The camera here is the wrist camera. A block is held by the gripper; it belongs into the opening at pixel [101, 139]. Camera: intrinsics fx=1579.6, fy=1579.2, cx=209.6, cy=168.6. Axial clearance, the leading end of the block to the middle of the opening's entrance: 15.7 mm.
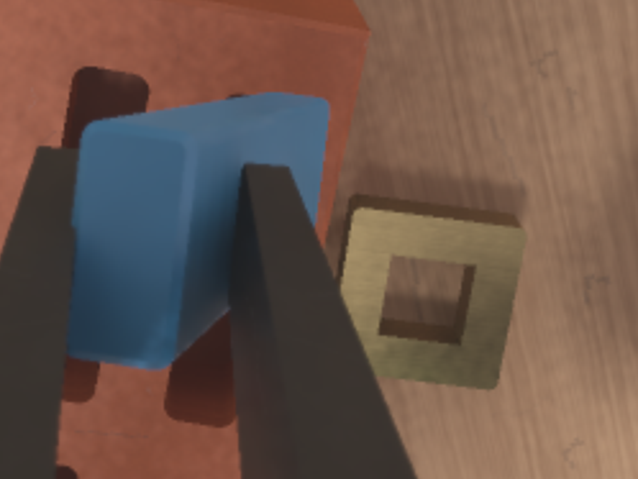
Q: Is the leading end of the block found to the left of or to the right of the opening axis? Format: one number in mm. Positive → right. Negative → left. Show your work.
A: Tip at (289, 163), opening at (101, 139)
Gap along the axis ≈ 15.7 mm
Pushed straight in, it lands at (283, 132)
Its miss has a component of 181.9 px right
Scale that way ≈ 7.58 px/mm
Offset = 181.9 / 7.58 = 24.0 mm
Final answer: 24.0
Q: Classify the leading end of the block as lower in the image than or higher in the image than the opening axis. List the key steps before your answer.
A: Tip at (289, 163), opening at (101, 139)
Gap along the axis ≈ 15.7 mm
Pushed straight in, it lands at (283, 132)
Its miss has a component of 6.7 px toward the top of the picture
Scale that way ≈ 7.34 px/mm
Offset = 6.7 / 7.34 = 0.9 mm
Final answer: Higher
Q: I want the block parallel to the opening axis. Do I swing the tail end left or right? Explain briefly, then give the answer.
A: Tip at (289, 163)
50 mm back along its center line: (216, 200)
If it were straight, that would be at (317, 305)
The difference has a component of 100.7 px left
At about 10.91 px/mm, that's 100.7 / 10.91 = 9.2 mm
Its tail end leans asin(9.2 / 50) = 11° that way, so its tip points right
Final answer: Right
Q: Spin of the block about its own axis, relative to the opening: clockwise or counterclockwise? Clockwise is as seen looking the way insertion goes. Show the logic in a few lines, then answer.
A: Across its tip, its midline runs from (281, 225) to (297, 100)
Matched to the opening, that would run from (276, 224) to (302, 101)
So it's rolled about 5° counterclockwise
Final answer: Counterclockwise
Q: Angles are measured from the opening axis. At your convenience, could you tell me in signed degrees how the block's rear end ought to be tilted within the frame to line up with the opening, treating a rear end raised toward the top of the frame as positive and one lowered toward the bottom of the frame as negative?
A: -11°
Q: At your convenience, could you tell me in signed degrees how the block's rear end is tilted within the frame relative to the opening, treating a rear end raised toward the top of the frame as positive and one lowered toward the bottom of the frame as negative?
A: +11°
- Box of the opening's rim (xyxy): [51, 63, 152, 213]
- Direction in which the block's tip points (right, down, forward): [0.18, -0.07, 0.98]
